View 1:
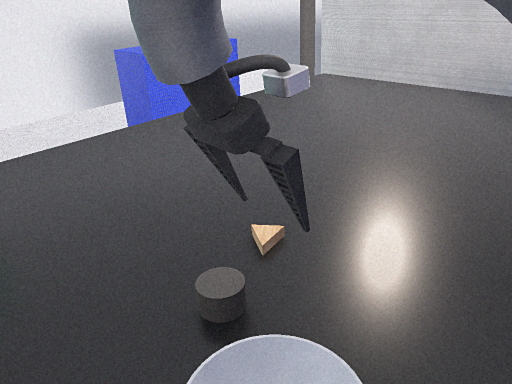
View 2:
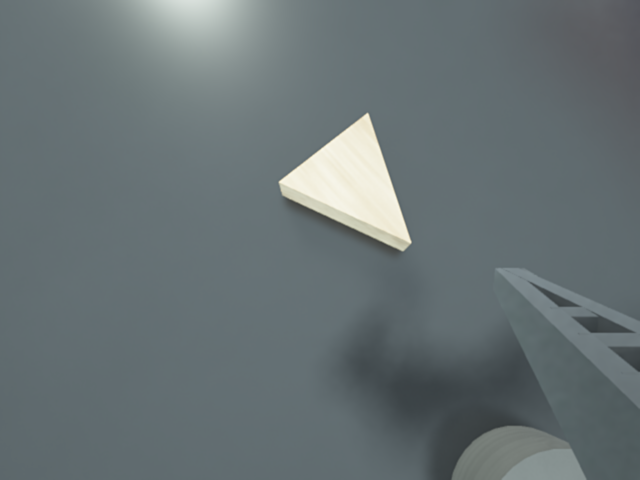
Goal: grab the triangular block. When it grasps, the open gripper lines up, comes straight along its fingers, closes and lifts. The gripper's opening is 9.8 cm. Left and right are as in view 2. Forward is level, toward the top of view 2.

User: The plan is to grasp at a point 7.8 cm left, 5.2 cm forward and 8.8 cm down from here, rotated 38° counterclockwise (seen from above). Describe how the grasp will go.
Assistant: It's held firmly, and lifts cleanly.
